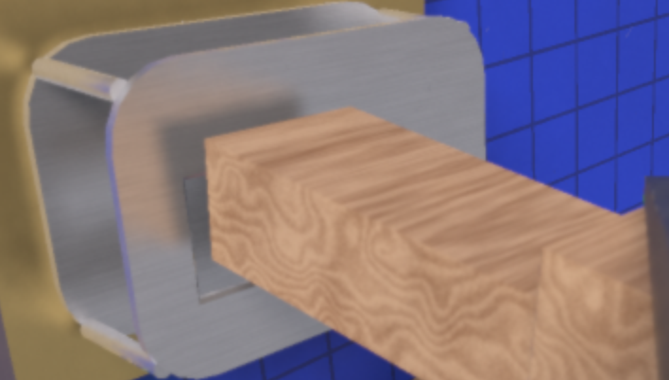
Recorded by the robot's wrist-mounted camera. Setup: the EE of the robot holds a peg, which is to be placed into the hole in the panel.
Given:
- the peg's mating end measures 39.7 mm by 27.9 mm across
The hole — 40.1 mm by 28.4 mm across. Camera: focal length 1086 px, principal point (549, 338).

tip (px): (283, 180)
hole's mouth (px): (268, 220)
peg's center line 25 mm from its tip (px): (356, 215)
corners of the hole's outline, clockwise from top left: (187, 181), (330, 145), (338, 253), (202, 299)
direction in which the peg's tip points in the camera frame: [-0.76, -0.38, 0.53]
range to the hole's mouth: 26.8 cm
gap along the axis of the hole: 8.0 mm
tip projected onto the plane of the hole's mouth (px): (261, 173)
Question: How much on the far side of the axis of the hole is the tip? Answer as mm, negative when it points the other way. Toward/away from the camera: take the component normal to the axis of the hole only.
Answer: -6.1
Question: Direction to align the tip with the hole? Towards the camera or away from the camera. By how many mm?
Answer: 6.1 mm away
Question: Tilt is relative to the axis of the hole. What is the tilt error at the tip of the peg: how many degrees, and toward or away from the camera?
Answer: 3° toward the camera
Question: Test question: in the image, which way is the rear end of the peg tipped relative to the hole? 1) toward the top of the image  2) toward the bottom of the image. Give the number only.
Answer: 2
